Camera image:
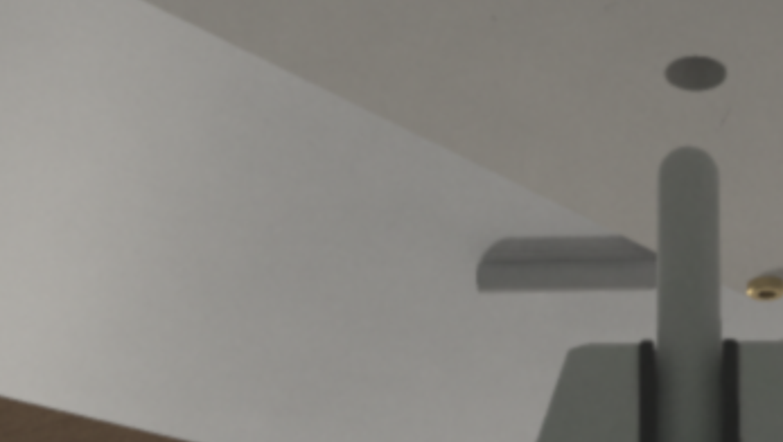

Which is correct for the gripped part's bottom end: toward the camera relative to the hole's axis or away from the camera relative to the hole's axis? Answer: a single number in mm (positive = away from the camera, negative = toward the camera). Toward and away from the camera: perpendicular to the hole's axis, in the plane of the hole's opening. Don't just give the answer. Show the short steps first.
Leading end at (688, 149), hole at (695, 73)
Gap along the axis ≈ 9.1 mm
Pushed straight in, it lands at (687, 63)
Its miss has a component of 10.2 px toward the camera
Scale that way ≈ 6.12 px/mm
Offset = 10.2 / 6.12 = 1.7 mm
Answer: -1.7

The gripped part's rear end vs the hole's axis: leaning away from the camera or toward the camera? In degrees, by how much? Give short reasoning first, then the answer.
Leading end at (688, 149)
20 mm back along its center line: (689, 365)
If it were straight, that would be at (690, 360)
The difference has a component of 5.2 px away from the camera
At about 4.15 px/mm, that's 5.2 / 4.15 = 1.3 mm
Its rear end leans asin(1.3 / 20) = 4° that way, so its leading end points toward the camera
Answer: Away, 4 deg
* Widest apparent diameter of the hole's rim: 63 px
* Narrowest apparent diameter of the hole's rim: 35 px
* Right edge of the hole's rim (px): (727, 73)
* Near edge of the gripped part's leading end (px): (688, 143)
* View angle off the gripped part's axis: 63 deg
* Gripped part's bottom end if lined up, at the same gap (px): (697, 159)
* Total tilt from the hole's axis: 4 deg
